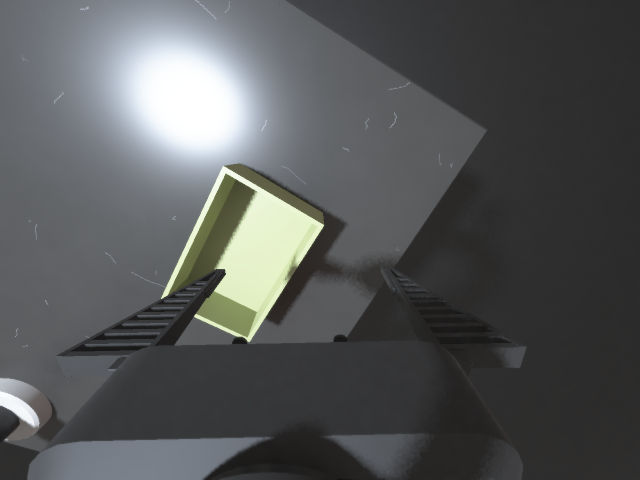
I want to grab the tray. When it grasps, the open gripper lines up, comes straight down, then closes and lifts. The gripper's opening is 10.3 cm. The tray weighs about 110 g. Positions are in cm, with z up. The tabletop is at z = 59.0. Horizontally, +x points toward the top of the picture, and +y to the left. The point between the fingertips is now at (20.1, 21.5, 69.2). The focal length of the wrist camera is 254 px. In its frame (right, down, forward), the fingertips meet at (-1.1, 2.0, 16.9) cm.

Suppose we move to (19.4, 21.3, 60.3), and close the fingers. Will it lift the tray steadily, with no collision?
No

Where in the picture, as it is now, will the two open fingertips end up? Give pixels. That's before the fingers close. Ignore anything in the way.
(259, 238) and (361, 236)

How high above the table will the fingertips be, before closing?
1.3 cm
